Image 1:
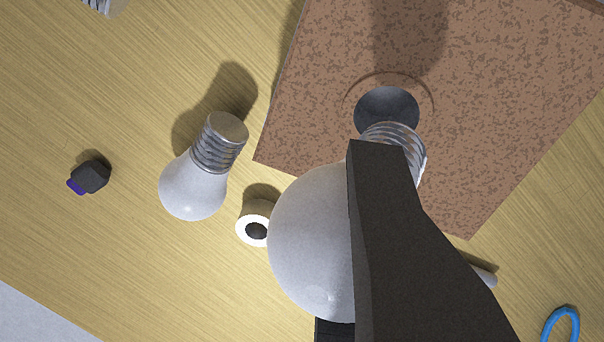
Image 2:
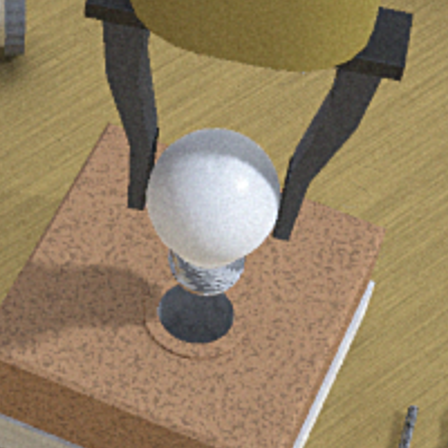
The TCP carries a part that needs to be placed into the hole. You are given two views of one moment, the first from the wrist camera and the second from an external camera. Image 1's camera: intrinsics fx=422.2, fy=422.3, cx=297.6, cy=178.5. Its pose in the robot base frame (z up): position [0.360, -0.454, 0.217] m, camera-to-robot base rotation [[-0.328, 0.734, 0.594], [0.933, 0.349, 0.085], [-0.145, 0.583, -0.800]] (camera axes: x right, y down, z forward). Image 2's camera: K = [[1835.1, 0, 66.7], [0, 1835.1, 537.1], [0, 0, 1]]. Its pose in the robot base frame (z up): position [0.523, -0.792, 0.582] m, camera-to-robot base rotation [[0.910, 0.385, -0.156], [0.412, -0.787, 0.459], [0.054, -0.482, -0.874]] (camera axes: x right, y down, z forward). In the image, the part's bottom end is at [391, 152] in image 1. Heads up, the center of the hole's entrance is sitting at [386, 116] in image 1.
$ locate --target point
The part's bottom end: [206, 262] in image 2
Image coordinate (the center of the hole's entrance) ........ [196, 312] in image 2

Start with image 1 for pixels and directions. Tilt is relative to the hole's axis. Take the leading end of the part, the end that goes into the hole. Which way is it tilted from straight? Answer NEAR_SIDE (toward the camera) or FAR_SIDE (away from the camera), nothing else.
FAR_SIDE
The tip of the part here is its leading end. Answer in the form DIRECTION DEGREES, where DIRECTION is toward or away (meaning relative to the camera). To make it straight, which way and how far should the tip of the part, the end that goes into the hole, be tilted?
toward 6
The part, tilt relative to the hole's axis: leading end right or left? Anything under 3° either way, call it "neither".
right
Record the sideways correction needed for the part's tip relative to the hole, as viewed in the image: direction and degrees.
Left, 15°
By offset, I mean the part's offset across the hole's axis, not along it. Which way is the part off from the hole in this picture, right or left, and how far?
Right, 1.3 mm
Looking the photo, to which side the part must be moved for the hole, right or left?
Left
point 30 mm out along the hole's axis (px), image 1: [387, 155]
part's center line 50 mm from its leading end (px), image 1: [348, 233]
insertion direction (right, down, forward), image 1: [0.15, -0.58, 0.80]
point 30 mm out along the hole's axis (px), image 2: [206, 260]
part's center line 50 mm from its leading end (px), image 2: [212, 200]
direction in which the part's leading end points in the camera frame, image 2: [0.03, 0.24, 0.97]
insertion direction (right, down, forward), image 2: [-0.05, 0.48, 0.87]
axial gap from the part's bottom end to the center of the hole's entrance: 27.2 mm
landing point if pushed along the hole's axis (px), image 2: [197, 309]
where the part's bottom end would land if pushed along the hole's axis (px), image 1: [389, 117]
